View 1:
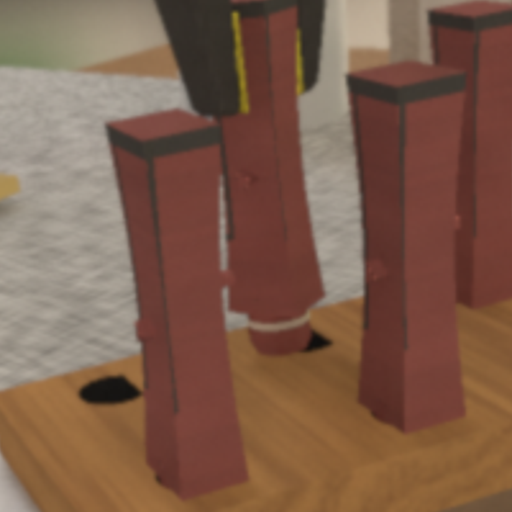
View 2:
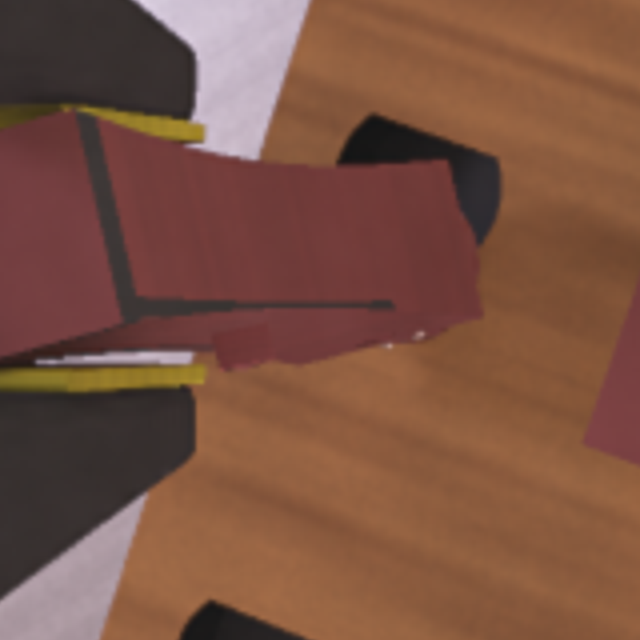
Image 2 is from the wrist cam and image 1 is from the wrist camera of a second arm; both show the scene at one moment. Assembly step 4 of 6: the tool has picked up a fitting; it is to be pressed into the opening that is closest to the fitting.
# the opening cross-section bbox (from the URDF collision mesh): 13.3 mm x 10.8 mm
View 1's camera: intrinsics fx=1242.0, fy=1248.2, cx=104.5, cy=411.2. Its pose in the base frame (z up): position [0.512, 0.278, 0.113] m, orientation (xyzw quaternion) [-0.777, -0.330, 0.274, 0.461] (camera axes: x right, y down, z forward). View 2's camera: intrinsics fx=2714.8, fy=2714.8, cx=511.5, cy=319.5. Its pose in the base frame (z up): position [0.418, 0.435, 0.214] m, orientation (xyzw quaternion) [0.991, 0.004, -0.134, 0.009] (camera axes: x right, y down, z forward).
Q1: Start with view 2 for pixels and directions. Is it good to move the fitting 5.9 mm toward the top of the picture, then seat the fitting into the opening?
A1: No. Tilt the fitting's back end 4° to the near side, pivoting on its tip. Twist it 34° clockwise, as seen from its back end. Then make that move, and push it straight in.

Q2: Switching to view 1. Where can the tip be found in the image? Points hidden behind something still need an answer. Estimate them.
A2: (281, 347)

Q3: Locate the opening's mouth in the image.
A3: (302, 339)

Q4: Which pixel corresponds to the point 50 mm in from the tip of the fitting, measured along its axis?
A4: (252, 80)

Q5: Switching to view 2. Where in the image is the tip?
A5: (415, 265)

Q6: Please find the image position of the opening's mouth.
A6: (416, 187)

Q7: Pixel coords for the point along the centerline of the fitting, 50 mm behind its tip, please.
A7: (101, 254)

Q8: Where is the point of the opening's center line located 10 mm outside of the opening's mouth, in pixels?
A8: (374, 182)

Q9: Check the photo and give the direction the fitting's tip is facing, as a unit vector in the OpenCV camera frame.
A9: [0.33, -0.01, 0.94]

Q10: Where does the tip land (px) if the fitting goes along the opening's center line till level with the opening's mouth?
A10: (417, 265)

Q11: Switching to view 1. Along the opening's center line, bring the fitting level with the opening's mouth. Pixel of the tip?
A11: (281, 349)
